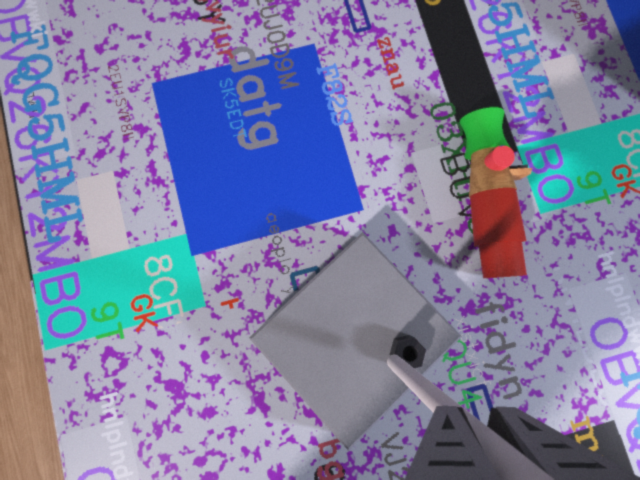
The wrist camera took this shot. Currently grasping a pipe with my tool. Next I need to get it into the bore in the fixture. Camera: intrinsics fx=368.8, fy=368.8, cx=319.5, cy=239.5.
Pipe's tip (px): (394, 361)
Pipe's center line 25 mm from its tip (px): (407, 374)
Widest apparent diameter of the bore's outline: 16 px
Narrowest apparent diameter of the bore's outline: 15 px
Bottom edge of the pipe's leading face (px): (394, 369)
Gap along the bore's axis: 0.0030 m
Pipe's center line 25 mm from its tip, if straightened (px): (407, 374)
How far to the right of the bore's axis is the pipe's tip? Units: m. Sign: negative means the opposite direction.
-0.0084
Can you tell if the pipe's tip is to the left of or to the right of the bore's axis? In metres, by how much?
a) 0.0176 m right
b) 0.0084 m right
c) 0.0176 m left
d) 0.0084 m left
d
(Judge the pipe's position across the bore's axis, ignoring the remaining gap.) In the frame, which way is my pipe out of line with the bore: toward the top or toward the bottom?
bottom
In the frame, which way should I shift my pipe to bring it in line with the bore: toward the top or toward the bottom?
top
